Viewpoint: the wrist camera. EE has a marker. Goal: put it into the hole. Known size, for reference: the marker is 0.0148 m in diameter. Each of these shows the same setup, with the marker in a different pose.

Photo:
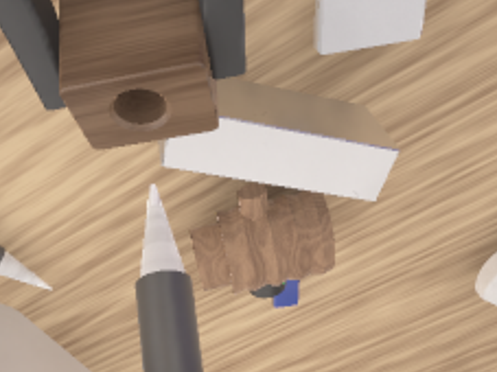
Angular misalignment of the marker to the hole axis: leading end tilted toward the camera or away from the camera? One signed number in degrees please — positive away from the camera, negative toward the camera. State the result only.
4
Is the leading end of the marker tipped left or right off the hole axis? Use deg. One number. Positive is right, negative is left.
-3
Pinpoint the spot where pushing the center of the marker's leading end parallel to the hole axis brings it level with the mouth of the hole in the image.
(149, 96)

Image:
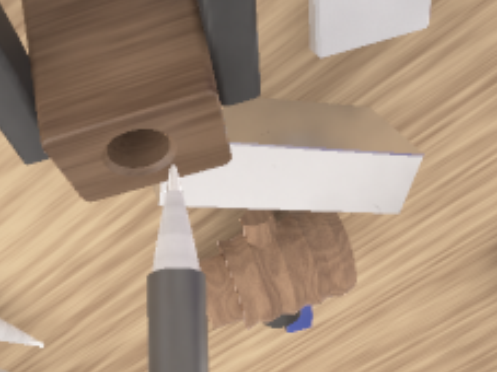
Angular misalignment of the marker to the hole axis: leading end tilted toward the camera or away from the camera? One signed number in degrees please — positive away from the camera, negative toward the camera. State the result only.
-4
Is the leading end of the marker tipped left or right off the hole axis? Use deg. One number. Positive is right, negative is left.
9
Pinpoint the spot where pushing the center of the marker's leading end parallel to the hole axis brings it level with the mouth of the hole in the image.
(173, 165)

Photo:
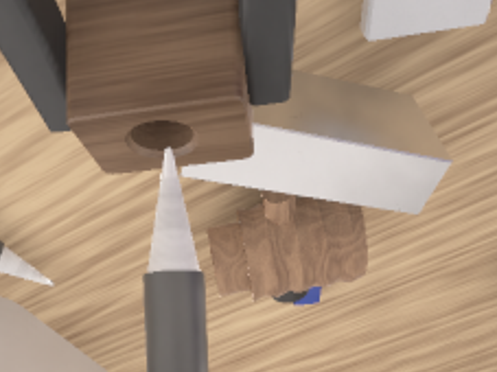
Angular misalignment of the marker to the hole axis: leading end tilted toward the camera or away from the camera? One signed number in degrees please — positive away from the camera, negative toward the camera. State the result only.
-7
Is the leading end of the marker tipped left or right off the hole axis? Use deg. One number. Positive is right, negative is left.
-1
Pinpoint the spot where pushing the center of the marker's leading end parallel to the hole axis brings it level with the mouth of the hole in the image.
(167, 127)

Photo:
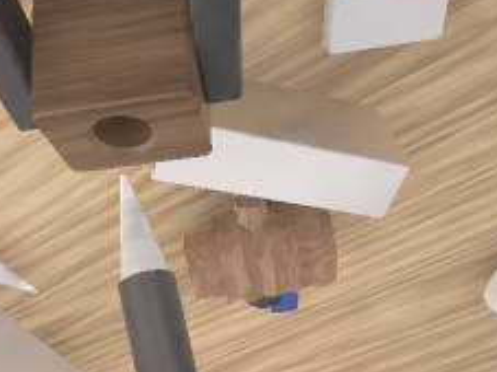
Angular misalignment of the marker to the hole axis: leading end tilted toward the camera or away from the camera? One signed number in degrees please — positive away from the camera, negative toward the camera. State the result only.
3
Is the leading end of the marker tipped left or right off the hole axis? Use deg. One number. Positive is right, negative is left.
-11
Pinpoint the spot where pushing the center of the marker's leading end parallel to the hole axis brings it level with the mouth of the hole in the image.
(122, 136)

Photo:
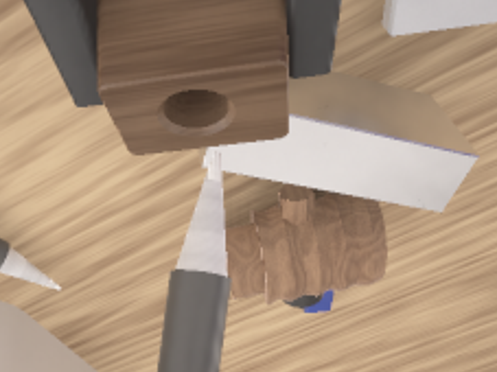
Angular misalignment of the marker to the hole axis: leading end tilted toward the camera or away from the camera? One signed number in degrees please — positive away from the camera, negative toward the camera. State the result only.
-10
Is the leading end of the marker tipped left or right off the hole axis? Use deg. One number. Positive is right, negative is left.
10
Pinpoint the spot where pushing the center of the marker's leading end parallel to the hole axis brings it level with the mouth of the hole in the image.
(216, 118)

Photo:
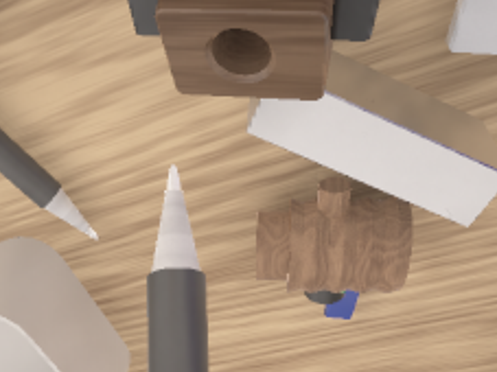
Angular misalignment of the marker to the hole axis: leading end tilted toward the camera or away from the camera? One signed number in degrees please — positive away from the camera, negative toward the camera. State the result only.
-1
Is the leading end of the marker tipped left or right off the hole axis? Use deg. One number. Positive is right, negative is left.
-13
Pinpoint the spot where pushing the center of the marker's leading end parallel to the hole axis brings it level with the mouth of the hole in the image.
(196, 65)

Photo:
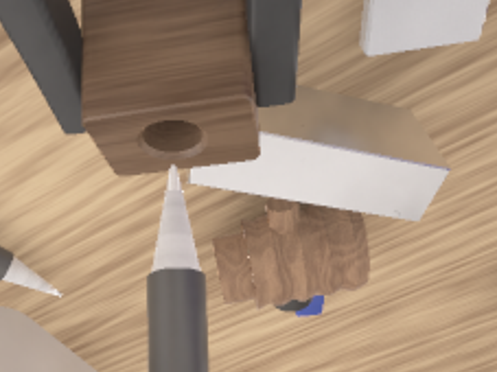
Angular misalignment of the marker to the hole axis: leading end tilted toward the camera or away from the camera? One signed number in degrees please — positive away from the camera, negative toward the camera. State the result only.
0
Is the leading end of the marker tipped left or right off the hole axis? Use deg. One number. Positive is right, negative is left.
0
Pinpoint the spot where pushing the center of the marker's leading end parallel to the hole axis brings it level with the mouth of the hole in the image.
(172, 141)

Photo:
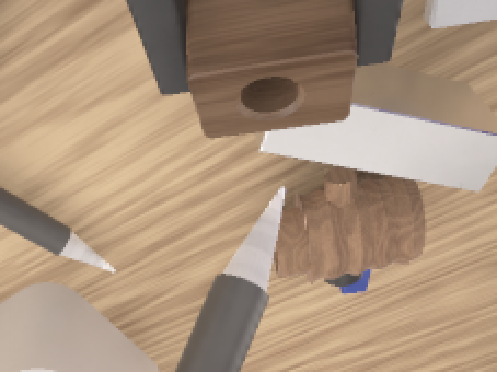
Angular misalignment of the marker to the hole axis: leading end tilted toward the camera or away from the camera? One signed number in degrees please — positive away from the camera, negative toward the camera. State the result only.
7
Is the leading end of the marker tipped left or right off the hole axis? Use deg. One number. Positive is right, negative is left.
23
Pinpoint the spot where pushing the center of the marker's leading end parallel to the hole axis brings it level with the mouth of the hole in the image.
(278, 98)
